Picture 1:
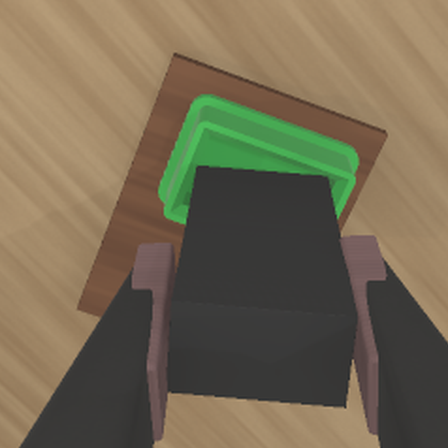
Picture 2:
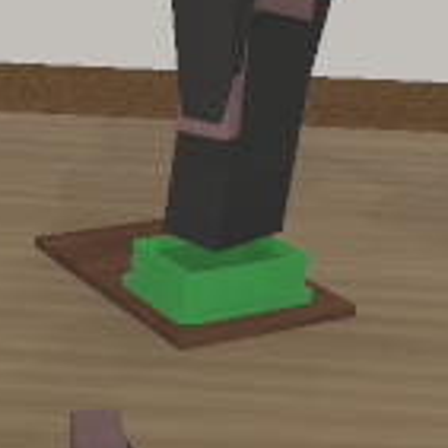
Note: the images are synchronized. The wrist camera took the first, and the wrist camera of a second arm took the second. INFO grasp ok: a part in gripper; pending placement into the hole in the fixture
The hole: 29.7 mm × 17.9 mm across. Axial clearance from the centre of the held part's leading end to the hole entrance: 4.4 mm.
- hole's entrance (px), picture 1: [258, 196]
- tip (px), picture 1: [259, 205]
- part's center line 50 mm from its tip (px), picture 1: [259, 343]
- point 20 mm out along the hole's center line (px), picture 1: [261, 243]
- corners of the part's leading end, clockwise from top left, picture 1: [196, 164], [328, 175], [320, 244], [192, 233]
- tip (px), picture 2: [223, 231]
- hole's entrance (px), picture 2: [220, 247]
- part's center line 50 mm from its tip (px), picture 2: [255, 32]
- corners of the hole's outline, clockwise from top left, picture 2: [150, 243], [245, 229], [291, 252], [192, 268]
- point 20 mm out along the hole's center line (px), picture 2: [228, 171]
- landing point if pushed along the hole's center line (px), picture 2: [221, 248]
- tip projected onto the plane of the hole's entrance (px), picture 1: [258, 195]
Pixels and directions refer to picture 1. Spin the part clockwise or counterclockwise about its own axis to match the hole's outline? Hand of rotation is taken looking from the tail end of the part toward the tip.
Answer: clockwise
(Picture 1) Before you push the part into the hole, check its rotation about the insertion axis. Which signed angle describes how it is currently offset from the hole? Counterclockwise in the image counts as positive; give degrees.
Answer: +17°
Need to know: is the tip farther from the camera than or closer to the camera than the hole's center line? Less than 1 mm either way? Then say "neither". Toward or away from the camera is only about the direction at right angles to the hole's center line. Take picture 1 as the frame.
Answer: neither
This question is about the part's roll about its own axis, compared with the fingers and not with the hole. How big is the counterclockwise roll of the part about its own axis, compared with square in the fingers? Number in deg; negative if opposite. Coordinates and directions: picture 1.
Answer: -7
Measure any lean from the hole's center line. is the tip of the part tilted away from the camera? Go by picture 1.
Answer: yes
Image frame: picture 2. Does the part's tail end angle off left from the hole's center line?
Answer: no
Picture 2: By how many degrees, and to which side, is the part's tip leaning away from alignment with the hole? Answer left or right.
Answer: 3 degrees, left
